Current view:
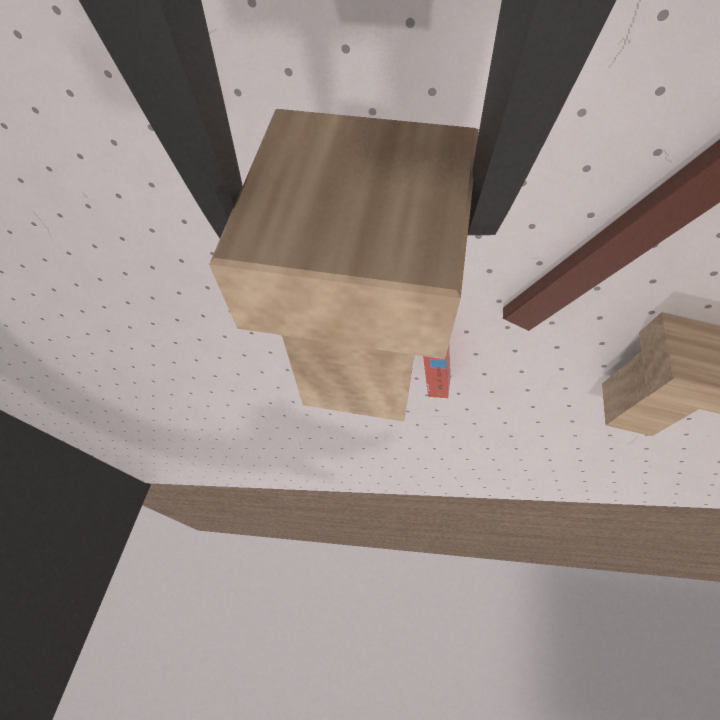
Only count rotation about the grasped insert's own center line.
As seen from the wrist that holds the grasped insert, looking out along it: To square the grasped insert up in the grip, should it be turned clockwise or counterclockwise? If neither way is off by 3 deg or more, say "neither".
Counterclockwise
